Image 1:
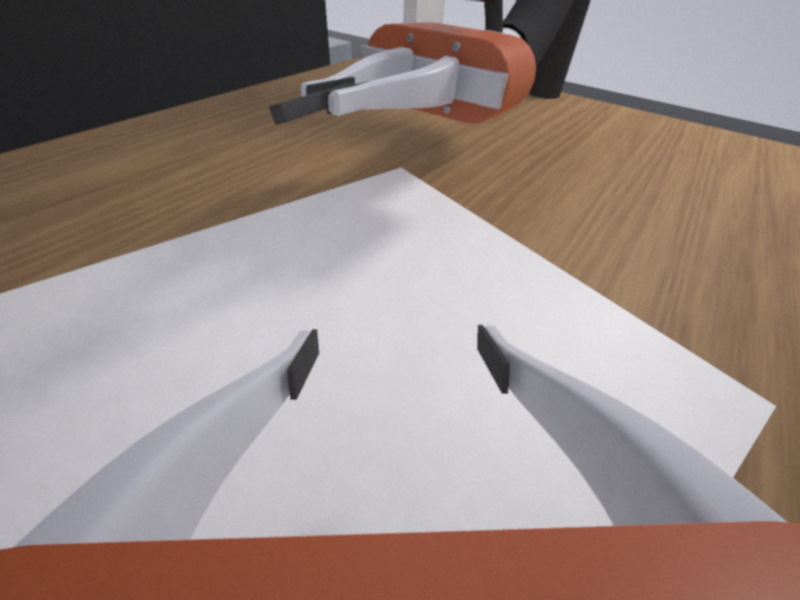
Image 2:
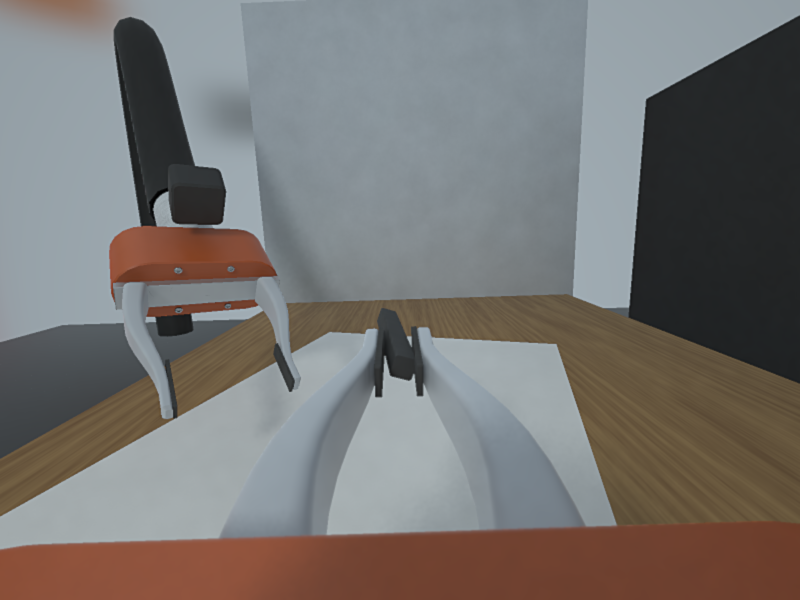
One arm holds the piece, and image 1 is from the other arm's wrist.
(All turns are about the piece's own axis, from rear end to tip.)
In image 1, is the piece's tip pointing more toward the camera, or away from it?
Toward
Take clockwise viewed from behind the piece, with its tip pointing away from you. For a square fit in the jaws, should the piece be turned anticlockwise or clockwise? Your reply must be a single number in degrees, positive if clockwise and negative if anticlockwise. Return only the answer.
-20
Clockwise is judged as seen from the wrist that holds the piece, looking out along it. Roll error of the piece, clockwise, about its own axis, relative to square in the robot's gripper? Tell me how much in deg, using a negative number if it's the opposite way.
20
